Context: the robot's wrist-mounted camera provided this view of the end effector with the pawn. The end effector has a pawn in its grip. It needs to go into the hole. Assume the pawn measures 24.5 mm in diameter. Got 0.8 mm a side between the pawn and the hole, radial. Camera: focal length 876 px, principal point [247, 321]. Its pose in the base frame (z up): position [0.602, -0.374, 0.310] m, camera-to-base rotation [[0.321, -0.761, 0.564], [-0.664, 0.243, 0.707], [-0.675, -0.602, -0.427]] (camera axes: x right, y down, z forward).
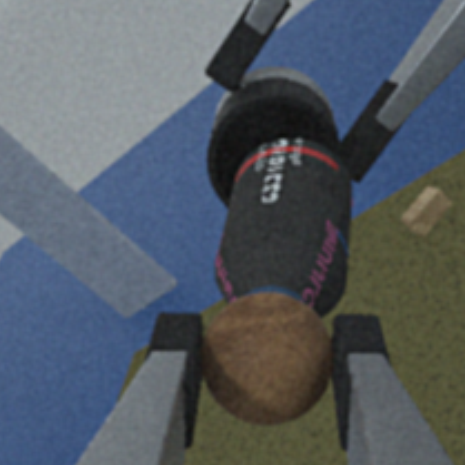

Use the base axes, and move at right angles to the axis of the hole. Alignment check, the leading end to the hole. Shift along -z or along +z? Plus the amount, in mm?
5 mm +z
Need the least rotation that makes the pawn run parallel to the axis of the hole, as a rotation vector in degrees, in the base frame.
[-2, 7, 14]
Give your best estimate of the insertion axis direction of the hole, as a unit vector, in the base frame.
[0.86, 0.50, -0.12]
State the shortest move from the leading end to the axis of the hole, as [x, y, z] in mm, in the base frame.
[-0.1, 1.4, 4.6]
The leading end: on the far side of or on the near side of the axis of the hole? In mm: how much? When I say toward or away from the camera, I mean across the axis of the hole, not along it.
3 mm to the far side
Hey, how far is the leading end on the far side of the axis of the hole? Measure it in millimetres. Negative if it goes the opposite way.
3
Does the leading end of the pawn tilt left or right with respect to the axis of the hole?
Right
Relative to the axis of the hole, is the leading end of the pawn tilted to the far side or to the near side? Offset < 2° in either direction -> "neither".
Near side
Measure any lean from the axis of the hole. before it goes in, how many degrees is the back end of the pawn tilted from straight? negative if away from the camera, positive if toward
-14°
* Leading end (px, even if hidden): [293, 189]
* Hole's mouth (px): [274, 163]
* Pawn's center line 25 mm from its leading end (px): [282, 262]
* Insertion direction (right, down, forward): [0.03, -0.45, 0.89]
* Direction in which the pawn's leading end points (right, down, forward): [0.13, -0.66, 0.74]
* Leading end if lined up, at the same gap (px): [274, 177]
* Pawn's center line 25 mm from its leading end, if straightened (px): [296, 233]
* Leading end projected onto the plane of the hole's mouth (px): [292, 174]
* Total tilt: 15°
